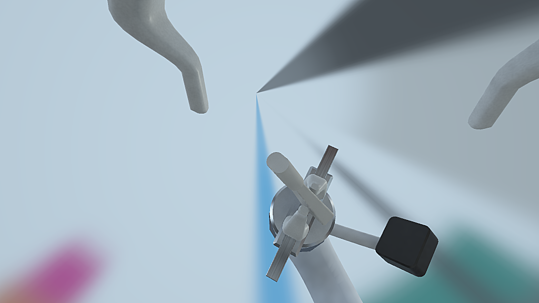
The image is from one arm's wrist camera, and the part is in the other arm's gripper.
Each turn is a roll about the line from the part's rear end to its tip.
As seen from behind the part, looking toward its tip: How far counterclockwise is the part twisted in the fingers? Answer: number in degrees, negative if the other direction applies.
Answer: 19

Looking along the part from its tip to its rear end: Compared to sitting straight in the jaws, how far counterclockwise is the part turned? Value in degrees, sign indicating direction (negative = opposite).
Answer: -19

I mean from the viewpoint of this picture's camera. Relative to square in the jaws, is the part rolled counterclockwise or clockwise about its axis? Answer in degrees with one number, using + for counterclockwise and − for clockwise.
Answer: -19

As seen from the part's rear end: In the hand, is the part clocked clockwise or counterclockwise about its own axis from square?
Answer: Counterclockwise
